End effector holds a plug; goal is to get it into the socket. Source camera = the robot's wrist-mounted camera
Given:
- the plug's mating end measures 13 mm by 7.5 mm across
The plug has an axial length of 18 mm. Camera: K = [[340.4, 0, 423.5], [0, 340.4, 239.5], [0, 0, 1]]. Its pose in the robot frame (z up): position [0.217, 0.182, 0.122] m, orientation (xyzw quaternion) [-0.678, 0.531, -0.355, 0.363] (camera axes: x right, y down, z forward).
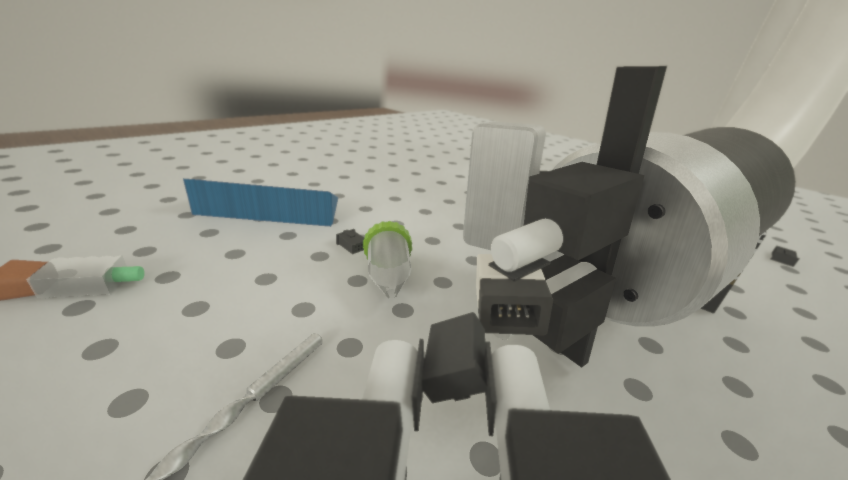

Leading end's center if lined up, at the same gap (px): (518, 329)
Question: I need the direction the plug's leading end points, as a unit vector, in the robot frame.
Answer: [1.00, 0.04, 0.03]
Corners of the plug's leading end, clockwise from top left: (429, 324), (474, 310), (486, 331), (442, 343)
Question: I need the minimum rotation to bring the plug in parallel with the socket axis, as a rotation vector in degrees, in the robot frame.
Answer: [0, 2, 3]
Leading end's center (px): (457, 327)
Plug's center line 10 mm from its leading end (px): (455, 357)
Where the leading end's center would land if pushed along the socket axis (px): (457, 313)
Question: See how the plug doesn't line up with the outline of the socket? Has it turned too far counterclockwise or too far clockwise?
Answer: counterclockwise
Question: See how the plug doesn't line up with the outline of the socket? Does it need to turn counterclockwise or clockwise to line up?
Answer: clockwise
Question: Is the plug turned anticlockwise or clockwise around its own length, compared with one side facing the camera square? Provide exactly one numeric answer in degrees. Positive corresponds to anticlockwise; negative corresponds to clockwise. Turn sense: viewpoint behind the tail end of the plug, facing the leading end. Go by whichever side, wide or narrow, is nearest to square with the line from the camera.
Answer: 30
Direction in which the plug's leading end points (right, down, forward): [0.15, -0.49, 0.86]
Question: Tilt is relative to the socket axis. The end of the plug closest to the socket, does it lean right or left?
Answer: It leans right.
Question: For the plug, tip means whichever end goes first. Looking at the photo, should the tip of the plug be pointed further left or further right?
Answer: It should be pointed further left.
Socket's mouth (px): (515, 315)
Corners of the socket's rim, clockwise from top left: (491, 303), (541, 305), (538, 327), (489, 325)
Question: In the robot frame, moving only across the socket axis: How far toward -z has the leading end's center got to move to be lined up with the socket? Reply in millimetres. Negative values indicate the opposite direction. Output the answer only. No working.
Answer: -2.0
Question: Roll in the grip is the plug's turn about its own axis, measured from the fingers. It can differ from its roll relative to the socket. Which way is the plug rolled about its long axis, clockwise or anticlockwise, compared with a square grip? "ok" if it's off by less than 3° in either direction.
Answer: Anticlockwise
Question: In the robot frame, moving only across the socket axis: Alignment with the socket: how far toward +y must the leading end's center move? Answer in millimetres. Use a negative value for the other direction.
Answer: -15.6
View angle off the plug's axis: 44°
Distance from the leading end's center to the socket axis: 15.8 mm
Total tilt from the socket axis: 4°
